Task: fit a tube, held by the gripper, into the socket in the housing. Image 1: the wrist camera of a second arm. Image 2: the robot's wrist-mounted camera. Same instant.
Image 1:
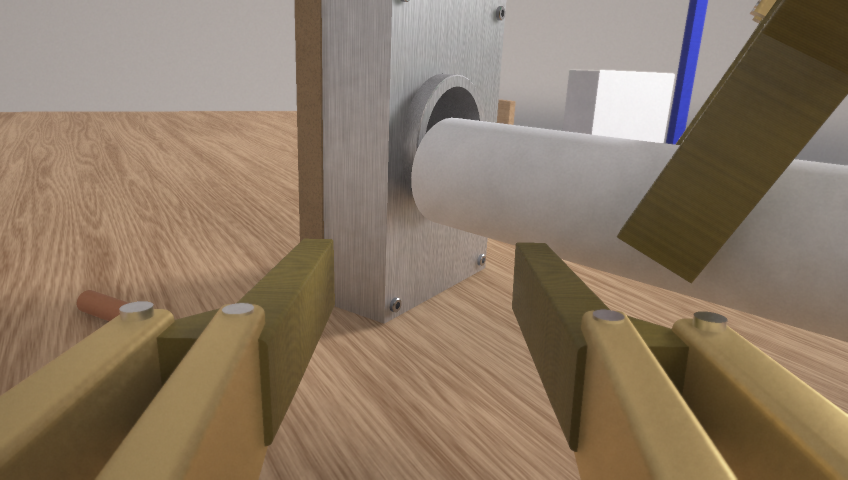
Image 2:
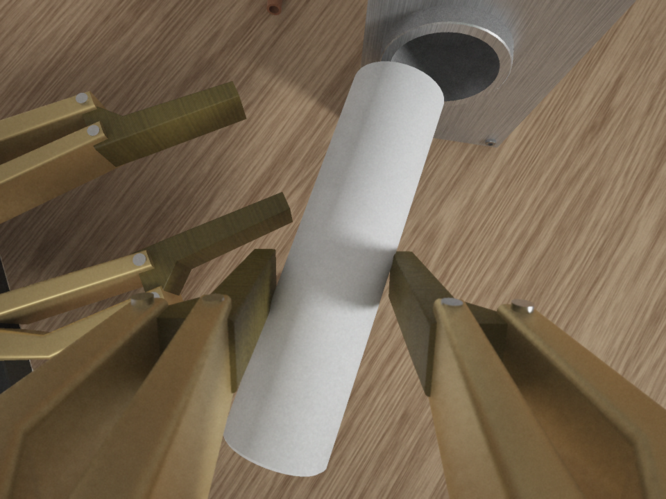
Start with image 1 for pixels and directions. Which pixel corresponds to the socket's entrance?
[454, 142]

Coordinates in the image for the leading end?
[448, 171]

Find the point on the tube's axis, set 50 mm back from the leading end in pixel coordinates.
[584, 199]

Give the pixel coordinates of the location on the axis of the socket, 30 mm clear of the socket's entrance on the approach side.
[532, 152]

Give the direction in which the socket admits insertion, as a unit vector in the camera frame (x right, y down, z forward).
[-0.83, -0.20, 0.52]

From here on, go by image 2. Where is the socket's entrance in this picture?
[442, 71]

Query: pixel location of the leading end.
[397, 94]

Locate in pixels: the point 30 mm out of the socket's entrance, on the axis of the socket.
[432, 147]

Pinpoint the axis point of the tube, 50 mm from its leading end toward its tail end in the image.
[356, 214]

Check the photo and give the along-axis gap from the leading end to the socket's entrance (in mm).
6.9 mm

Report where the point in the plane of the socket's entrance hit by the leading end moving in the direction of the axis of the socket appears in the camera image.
[400, 78]

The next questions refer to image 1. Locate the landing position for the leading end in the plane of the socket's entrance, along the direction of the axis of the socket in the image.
[431, 168]

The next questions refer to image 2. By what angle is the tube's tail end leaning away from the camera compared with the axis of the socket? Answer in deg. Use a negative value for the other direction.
-1.3

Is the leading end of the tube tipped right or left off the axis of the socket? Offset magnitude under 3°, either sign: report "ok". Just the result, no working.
Right

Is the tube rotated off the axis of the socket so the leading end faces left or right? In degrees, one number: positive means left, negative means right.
-9.6

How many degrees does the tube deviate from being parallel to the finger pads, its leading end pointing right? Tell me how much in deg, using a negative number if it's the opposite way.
18.1

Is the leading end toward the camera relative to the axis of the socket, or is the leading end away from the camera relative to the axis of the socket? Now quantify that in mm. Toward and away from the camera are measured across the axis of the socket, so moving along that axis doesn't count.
Away, 5.8 mm

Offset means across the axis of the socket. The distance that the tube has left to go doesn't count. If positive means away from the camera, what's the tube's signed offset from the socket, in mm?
+5.8 mm

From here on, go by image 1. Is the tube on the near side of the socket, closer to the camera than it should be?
Yes

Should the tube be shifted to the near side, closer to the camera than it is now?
No

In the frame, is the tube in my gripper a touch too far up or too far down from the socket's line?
down
